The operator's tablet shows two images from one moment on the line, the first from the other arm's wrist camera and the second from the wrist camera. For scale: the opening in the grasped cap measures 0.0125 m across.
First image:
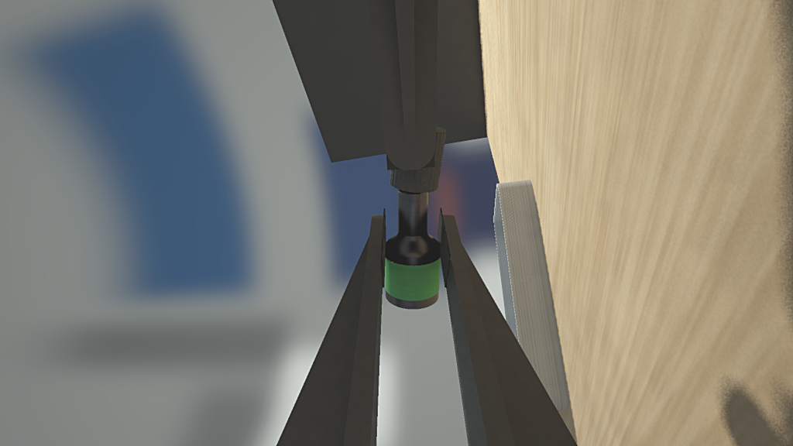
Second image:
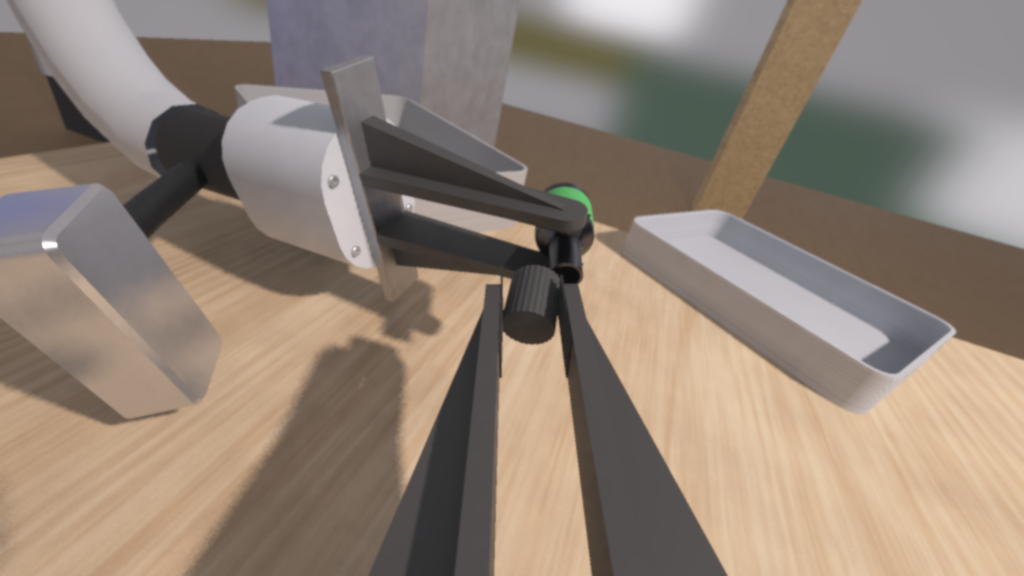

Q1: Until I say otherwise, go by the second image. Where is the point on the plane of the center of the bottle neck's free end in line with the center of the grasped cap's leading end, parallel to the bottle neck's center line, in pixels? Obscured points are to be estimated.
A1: x=536, y=274
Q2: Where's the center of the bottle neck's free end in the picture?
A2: x=566, y=276
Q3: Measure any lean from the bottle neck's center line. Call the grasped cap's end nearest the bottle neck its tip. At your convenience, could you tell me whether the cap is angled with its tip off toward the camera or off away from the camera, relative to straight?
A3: Toward
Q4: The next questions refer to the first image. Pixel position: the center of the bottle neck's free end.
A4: x=413, y=190
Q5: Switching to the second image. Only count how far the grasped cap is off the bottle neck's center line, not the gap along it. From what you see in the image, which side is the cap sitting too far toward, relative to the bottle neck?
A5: The left
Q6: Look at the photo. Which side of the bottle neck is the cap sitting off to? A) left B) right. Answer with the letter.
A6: A
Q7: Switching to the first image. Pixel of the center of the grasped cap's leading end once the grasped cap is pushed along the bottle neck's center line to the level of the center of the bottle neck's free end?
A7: x=413, y=196
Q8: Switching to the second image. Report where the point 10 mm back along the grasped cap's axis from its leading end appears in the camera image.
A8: x=532, y=305
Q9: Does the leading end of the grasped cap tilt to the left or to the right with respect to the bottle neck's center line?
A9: Right
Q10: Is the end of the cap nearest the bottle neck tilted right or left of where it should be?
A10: right
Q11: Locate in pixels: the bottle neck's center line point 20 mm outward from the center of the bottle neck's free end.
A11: x=568, y=318
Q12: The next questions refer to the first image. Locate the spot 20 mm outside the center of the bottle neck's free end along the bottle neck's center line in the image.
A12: x=413, y=137
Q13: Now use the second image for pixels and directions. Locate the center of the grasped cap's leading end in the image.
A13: x=536, y=283
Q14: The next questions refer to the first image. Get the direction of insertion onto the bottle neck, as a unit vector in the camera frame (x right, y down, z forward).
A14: [0.01, 0.95, 0.32]
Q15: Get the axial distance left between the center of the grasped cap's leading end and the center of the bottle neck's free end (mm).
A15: 4.4
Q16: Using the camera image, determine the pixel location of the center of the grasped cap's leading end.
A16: x=413, y=184
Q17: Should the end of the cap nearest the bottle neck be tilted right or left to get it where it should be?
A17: right
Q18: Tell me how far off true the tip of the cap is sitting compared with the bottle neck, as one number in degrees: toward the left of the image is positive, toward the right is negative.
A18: 5.6°
